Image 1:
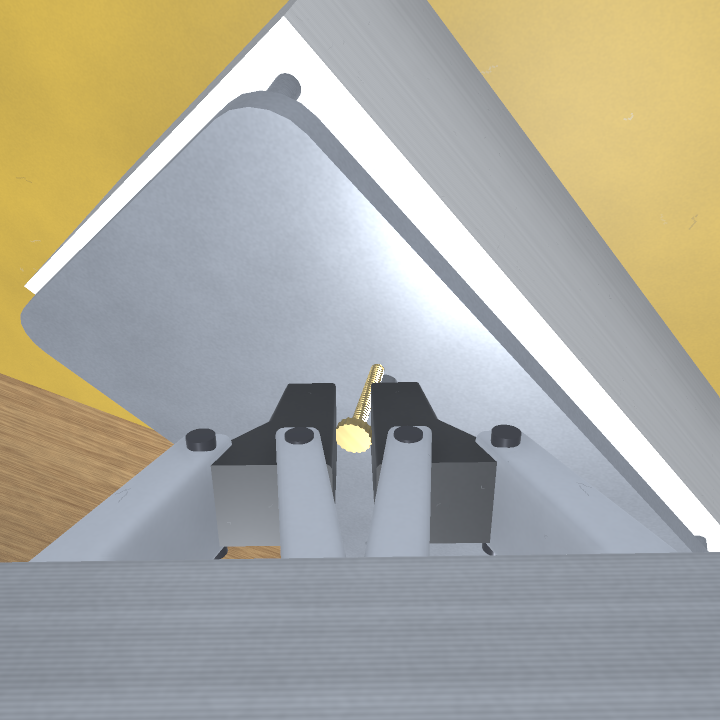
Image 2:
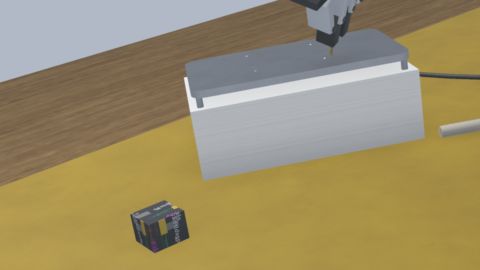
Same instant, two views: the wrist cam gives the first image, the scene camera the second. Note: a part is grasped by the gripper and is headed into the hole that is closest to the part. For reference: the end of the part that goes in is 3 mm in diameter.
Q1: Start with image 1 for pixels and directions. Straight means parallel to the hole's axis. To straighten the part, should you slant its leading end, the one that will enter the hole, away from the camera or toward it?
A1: toward

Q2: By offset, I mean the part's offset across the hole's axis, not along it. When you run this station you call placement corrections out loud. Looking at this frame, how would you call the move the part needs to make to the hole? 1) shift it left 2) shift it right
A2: 2

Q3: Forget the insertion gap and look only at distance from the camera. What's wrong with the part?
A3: Too close to the camera.

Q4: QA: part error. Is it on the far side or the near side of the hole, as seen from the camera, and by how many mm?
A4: Near side, 6 mm

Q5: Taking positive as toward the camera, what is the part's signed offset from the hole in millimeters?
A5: +6 mm
